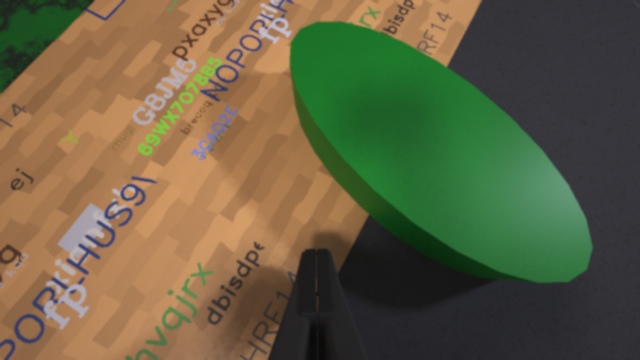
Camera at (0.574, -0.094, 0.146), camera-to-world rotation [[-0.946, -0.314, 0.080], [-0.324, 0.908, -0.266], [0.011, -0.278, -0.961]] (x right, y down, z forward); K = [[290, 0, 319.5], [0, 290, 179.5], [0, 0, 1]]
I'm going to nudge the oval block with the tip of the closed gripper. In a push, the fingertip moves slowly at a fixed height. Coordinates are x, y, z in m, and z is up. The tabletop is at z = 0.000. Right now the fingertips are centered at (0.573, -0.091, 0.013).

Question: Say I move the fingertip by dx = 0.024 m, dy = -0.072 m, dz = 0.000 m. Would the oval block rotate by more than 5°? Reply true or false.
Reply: true
